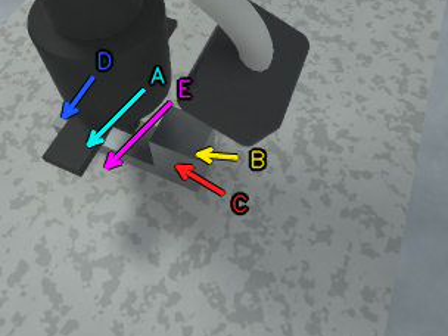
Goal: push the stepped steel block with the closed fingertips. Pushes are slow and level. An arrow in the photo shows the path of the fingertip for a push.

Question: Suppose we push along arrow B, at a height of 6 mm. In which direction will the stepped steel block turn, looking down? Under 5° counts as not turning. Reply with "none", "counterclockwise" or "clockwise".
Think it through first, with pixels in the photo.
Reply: The push goes from [236, 157] to [198, 154].
In the photo, it goes mostly left.
The center of mass is at [150, 142]. Projected to the push's height, it's at [152, 150].
The push's line passes through the center of mass.
Pushing left, through the center of mass, slides it with almost no turn.
Answer: none
